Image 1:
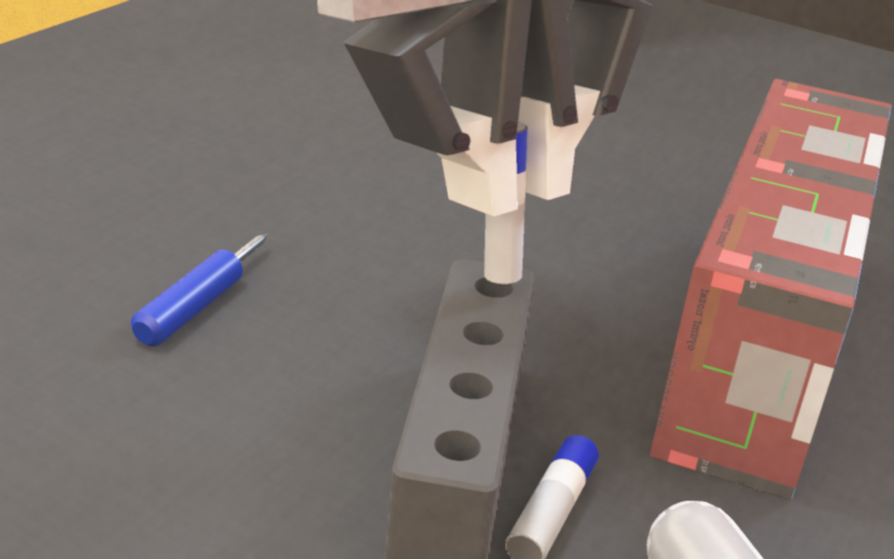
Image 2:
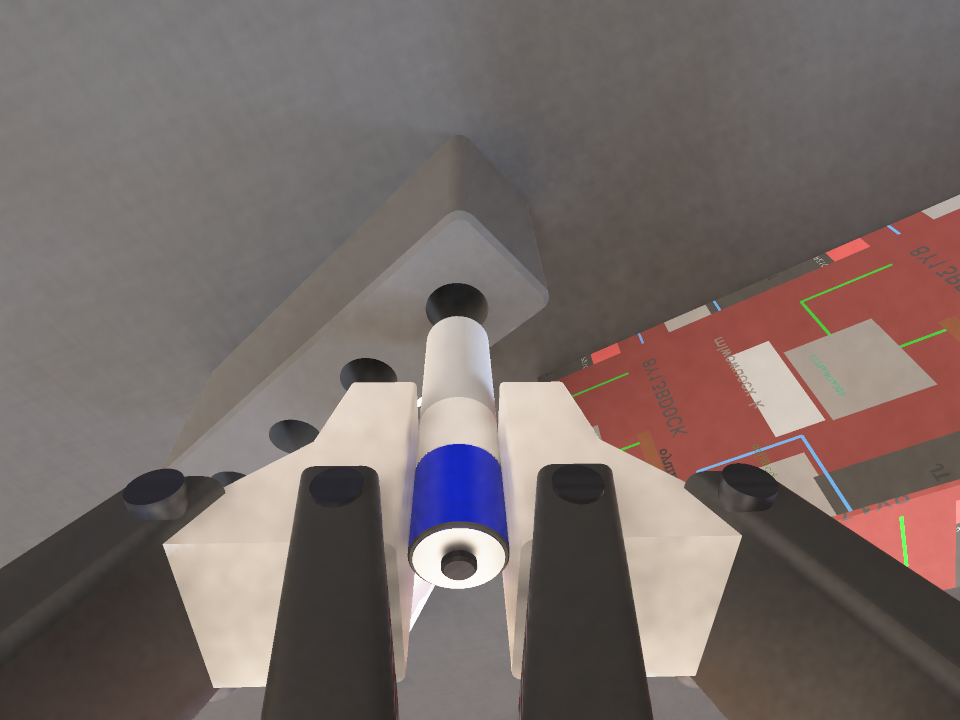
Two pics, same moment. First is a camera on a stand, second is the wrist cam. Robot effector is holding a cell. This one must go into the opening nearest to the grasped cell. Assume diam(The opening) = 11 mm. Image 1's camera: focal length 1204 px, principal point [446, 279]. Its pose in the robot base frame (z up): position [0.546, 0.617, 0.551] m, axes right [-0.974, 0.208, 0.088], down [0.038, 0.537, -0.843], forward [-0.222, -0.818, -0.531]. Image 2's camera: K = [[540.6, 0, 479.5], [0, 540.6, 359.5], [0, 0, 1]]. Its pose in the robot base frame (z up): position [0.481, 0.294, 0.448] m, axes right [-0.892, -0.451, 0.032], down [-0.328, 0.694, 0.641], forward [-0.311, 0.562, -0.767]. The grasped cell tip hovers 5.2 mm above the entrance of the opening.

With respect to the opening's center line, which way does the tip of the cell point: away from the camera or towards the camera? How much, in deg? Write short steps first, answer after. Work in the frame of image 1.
If it were straight, the cell would be seen about 58° from end-on
It's seen about 64° from end-on
Its tail end leans 64 - 58 = 6° away from the camera, so its tip points towards the camera
Answer: 6° towards
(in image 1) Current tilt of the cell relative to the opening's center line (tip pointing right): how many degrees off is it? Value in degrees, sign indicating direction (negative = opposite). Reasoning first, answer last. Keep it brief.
Tip at [503, 276]
10 mm back along its center line: [504, 243]
If it were straight, that would be at [507, 245]
The difference has a component of 3.3 px left
At about 3.64 px/mm, that's 3.3 / 3.64 = 0.9 mm
Its tail end leans asin(0.9 / 10) = 5° that way, so its tip points right
Answer: 5
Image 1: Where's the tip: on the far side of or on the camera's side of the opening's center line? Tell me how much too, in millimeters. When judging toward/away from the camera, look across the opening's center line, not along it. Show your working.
Image 1: tip at [503, 276], opening at [493, 287]
Image 2: tip at [457, 342], opening at [457, 309]
Let g be the gap along the axis, d the offset away from image 1's camera, and s the offset to the right in image 1
s ≈ 2.2 mm
In image 1 it looks 3.3 mm out along the axis: 0.85 g + 0.53 d = 3.3
In image 2 it looks 5.5 mm out along the axis: 0.57 g - 0.6 d + 0.56 s = 5.5
Solving: g = 5.2 mm, d = -2.2 mm
Answer: 2.2 mm to the camera's side
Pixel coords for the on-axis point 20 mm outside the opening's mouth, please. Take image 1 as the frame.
[501, 225]
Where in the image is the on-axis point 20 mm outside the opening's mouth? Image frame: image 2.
[457, 387]
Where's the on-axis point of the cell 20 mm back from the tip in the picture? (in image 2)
[458, 414]
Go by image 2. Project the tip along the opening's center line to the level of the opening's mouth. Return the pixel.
[457, 324]
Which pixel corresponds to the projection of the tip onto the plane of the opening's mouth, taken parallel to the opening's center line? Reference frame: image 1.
[501, 292]
